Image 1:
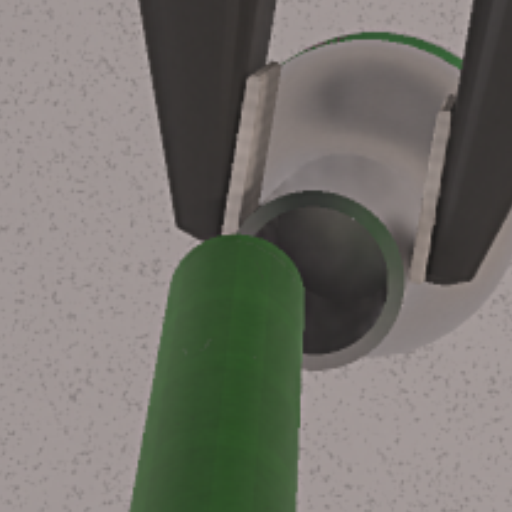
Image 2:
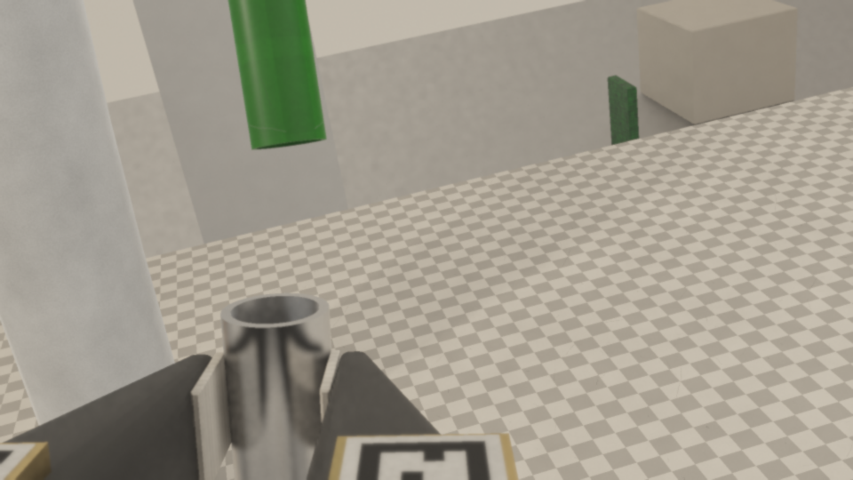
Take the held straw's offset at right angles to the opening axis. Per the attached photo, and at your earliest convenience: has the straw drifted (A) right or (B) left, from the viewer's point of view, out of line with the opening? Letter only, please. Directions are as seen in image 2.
A
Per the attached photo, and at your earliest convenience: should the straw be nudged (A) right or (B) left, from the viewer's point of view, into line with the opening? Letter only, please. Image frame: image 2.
B
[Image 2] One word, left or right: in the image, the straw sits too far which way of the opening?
right
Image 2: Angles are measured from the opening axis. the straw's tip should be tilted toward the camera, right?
no
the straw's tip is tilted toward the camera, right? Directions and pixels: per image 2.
yes
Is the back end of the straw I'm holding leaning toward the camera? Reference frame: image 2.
No.
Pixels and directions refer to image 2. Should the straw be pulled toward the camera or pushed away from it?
pushed
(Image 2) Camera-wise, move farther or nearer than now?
Farther
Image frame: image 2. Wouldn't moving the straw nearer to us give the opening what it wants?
No
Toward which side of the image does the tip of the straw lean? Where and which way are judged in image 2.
Right
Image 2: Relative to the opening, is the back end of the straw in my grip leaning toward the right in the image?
No
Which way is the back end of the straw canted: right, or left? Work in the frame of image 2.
It's canted left.
